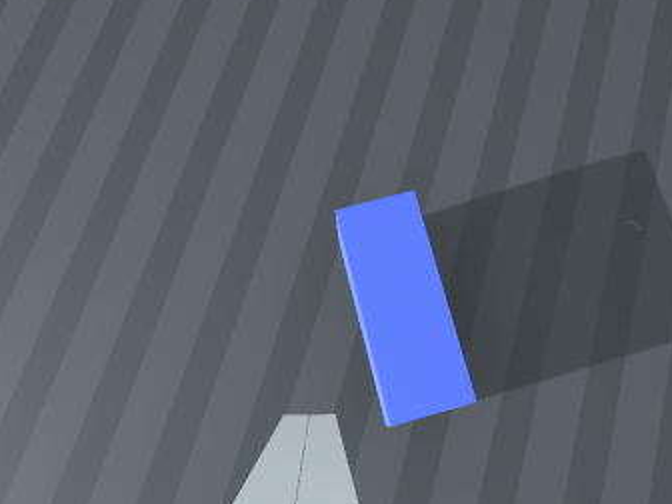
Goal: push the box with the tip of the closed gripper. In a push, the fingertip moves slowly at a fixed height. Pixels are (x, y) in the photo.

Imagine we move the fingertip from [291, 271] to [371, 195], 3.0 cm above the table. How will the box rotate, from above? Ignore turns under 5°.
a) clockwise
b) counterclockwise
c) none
a
